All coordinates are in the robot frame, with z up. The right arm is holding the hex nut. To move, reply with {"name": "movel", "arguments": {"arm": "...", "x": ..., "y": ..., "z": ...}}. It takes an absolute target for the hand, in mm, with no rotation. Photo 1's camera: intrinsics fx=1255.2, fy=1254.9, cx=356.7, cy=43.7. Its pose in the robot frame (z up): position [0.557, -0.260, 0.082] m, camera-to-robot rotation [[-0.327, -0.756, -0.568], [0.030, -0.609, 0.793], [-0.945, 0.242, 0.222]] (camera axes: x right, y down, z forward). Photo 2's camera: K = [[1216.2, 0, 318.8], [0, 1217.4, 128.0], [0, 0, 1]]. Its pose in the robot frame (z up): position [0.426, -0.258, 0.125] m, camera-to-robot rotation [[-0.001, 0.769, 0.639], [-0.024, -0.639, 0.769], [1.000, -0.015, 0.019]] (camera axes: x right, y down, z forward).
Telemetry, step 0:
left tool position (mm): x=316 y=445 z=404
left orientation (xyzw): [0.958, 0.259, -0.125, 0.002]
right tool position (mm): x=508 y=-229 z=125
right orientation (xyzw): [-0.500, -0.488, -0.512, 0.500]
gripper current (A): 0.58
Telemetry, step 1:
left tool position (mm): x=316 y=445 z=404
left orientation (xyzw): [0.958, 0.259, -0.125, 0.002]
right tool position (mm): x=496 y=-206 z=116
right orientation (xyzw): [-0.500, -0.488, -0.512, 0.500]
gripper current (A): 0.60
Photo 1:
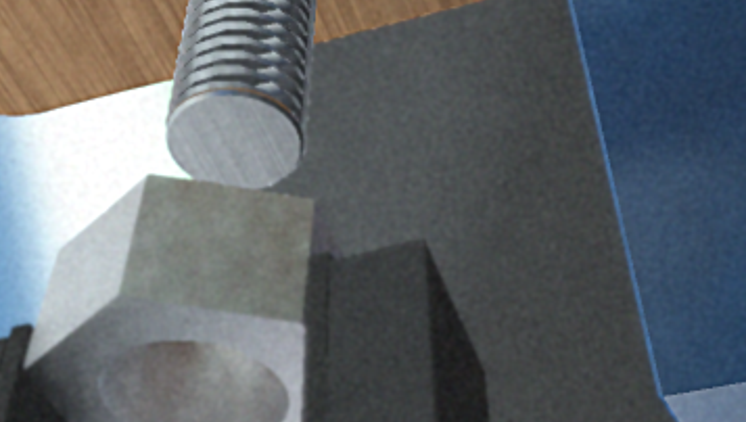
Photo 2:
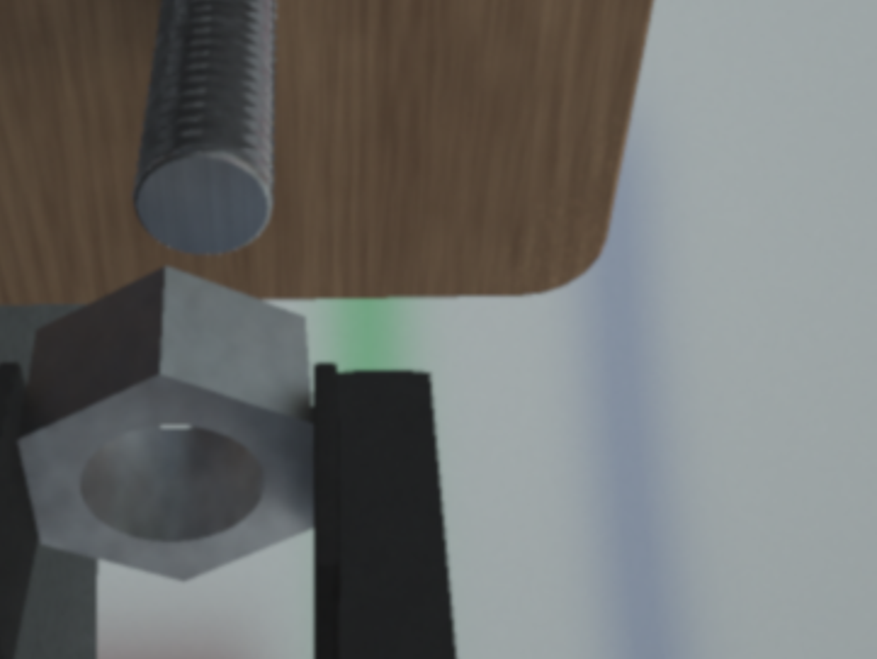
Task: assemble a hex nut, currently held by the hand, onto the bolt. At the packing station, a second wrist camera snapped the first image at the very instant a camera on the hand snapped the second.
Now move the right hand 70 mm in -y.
{"name": "movel", "arguments": {"arm": "right", "x": 496, "y": -276, "z": 116}}

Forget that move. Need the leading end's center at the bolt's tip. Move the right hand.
{"name": "movel", "arguments": {"arm": "right", "x": 494, "y": -190, "z": 117}}
